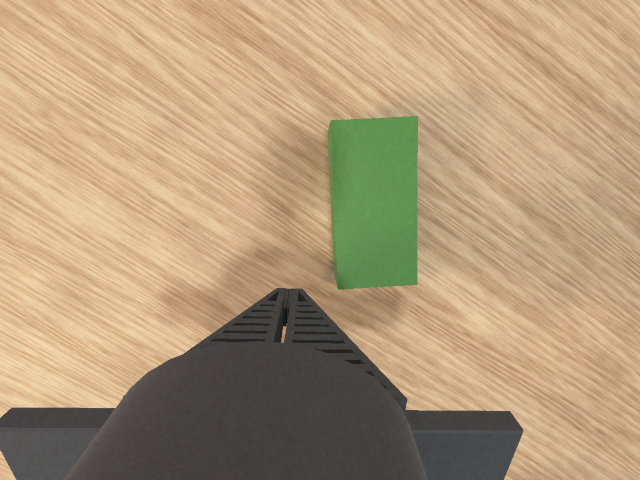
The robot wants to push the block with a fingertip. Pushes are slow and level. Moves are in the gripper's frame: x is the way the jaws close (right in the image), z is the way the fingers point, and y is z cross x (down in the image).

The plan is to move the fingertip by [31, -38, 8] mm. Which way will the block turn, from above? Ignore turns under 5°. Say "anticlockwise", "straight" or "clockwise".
anticlockwise

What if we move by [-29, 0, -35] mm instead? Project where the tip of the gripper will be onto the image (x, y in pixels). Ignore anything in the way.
[201, 348]

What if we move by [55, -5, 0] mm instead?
[404, 290]
